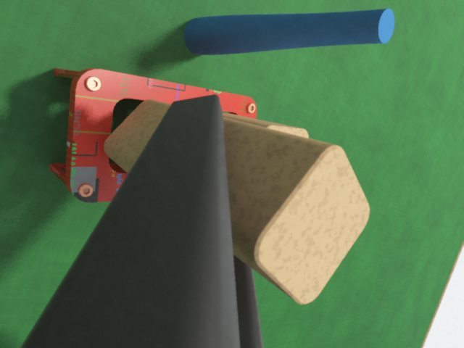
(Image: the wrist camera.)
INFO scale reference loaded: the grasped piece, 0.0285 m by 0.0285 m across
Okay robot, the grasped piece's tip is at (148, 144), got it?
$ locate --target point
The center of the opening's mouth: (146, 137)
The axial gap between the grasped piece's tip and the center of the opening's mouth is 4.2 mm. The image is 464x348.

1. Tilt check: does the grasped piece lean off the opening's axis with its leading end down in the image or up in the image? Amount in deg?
Up, 2 deg

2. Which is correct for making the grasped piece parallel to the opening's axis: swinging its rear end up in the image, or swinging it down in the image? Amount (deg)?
Up, 2 deg

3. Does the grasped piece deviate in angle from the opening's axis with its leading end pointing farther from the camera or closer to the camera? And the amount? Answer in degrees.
Farther, 3 deg

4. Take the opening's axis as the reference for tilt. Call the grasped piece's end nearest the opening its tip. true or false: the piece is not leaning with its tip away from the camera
false

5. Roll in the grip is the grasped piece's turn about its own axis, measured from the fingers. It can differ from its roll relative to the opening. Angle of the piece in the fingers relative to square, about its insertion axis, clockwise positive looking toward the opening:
-19°

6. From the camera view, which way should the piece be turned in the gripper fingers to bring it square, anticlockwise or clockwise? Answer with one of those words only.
clockwise

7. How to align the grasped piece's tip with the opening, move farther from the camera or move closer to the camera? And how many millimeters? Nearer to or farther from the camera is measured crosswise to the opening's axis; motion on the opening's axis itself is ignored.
Farther, 0.3 mm

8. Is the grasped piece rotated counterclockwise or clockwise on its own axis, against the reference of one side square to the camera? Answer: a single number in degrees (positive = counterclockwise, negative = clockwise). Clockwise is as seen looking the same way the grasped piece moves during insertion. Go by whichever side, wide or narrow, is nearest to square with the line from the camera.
-17

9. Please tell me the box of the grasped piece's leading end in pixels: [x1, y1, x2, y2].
[99, 95, 190, 189]

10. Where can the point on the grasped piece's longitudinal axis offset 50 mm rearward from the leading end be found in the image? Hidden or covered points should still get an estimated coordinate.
(218, 179)

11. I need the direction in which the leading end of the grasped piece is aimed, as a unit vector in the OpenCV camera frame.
[-0.60, -0.27, 0.76]

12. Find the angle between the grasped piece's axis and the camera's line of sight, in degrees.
26 deg

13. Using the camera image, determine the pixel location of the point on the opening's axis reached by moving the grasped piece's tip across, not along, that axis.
(151, 139)

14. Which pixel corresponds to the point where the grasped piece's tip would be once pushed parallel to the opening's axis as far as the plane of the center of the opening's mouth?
(144, 142)
